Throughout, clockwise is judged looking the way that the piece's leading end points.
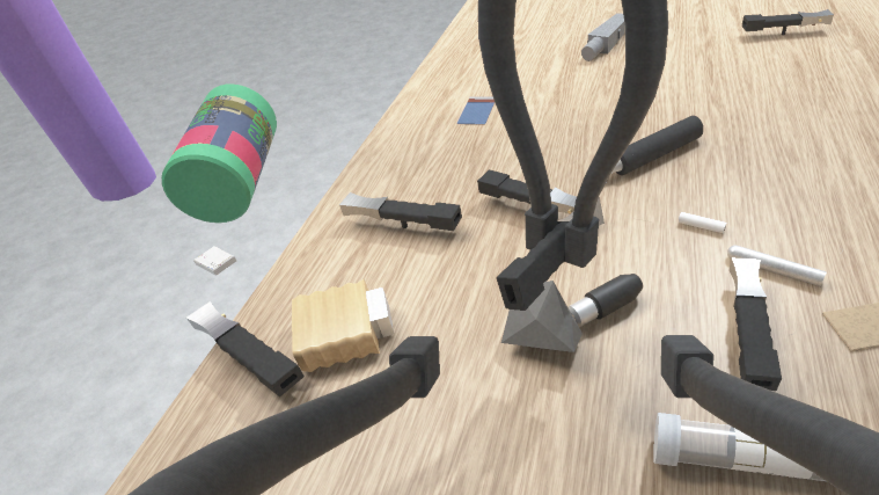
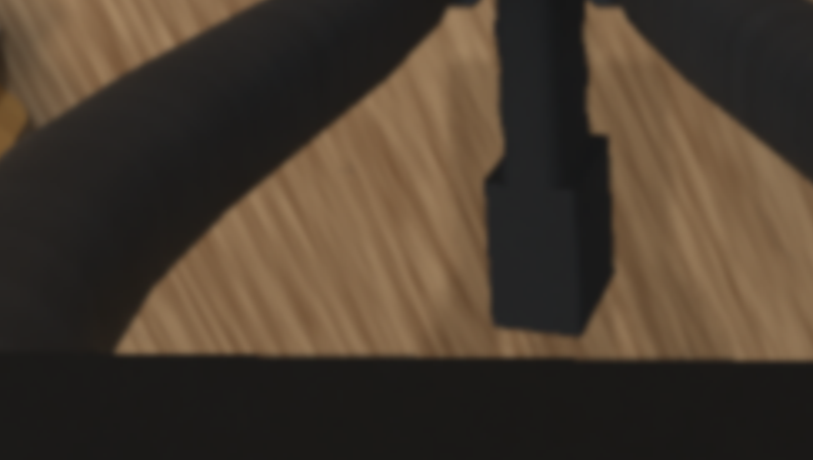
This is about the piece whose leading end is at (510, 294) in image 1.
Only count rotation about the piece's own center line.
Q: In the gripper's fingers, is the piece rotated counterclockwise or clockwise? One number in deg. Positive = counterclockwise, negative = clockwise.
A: -16
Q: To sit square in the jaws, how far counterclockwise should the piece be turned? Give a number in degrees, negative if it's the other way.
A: 16
